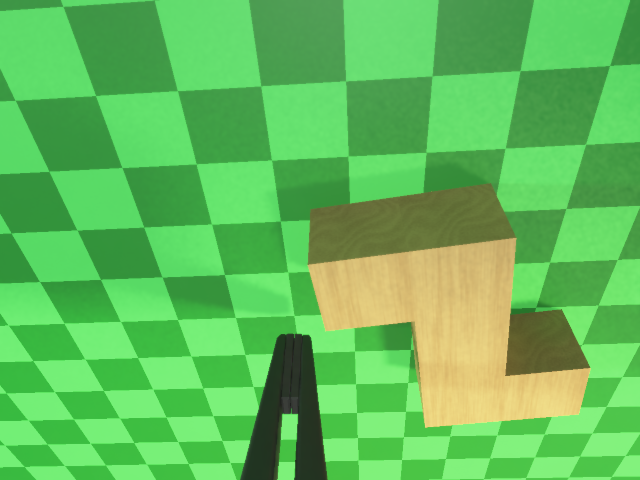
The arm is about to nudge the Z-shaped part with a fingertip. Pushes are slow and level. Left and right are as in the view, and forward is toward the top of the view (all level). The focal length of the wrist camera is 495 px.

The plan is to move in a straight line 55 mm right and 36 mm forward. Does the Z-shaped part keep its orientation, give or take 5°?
No.

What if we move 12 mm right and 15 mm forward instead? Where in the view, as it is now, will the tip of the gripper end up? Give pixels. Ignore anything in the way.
(338, 306)

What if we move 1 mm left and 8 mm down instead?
(294, 320)
